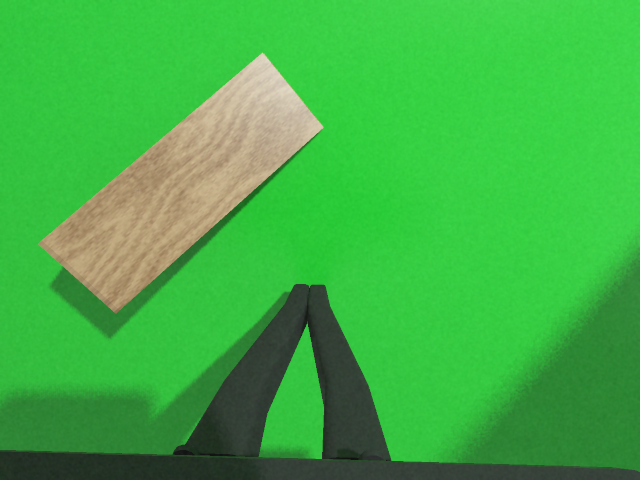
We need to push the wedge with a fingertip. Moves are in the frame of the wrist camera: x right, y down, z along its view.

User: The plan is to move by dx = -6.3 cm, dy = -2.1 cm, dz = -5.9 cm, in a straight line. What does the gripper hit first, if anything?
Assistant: Nothing

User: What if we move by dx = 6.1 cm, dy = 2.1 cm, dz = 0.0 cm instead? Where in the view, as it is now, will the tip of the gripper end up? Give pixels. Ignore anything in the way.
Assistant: (463, 348)

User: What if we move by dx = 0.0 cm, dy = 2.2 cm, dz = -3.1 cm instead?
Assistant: (307, 378)

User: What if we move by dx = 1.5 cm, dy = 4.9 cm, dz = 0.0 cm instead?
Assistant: (346, 418)

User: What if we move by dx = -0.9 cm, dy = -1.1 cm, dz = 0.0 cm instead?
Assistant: (286, 267)
